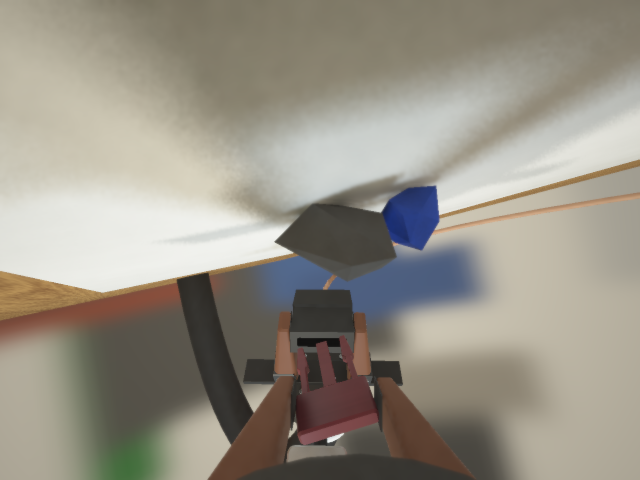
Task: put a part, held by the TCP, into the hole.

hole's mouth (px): (321, 342)
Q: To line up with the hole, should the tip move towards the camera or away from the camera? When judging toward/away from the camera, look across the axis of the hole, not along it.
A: away
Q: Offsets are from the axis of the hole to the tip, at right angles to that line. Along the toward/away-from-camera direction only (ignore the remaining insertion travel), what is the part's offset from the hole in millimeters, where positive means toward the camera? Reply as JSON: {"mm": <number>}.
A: {"mm": 9.6}
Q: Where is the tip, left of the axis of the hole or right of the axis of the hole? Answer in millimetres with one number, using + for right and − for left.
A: 0.0
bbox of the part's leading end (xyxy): [297, 334, 345, 355]
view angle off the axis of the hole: 34.4°
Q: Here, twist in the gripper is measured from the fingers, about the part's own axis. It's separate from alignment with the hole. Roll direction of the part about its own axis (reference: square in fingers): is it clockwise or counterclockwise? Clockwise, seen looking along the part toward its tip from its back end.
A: counterclockwise
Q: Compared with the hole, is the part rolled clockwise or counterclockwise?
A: counterclockwise
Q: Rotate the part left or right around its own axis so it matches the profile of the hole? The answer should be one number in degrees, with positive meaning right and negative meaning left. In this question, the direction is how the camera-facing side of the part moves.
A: 14.0
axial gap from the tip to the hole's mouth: 16.7 mm
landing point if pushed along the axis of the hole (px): (322, 328)
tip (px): (321, 345)
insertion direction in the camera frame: [0.02, -0.26, 0.97]
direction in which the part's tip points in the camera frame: [-0.14, -0.36, 0.92]
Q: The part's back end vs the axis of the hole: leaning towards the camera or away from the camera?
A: away
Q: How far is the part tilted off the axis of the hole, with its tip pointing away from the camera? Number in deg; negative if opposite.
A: -6.0
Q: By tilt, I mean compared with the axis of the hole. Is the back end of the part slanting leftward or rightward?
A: It slants rightward.
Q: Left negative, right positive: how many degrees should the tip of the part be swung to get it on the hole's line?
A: 9.4°
